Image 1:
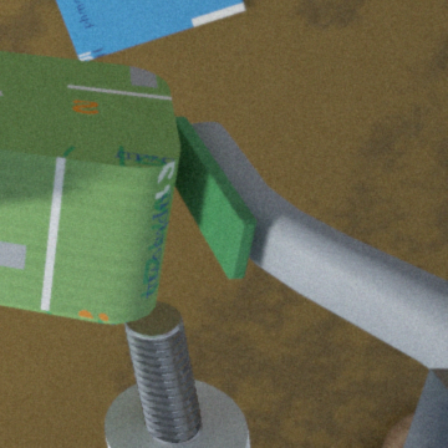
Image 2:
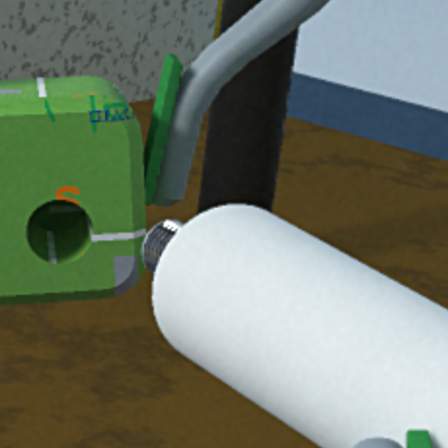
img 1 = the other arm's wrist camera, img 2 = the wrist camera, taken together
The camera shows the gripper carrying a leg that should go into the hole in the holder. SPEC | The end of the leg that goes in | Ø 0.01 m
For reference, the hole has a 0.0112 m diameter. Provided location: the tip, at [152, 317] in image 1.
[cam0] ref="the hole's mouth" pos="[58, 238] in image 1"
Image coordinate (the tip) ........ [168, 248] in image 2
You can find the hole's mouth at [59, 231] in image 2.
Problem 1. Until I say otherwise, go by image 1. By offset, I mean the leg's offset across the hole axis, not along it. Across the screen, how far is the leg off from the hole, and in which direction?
16.8 mm to the right
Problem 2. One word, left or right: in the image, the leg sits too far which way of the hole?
right
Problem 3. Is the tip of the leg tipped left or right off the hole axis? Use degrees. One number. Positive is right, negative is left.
-16
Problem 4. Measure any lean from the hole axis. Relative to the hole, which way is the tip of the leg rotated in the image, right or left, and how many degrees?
Left, 16 degrees
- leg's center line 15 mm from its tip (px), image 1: [166, 388]
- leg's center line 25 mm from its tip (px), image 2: [234, 288]
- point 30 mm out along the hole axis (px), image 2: [66, 279]
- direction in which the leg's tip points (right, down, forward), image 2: [-0.44, -0.23, 0.87]
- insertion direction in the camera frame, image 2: [-0.17, -0.25, 0.95]
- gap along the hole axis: 13.3 mm
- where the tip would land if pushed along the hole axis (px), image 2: [160, 229]
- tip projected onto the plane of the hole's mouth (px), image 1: [162, 252]
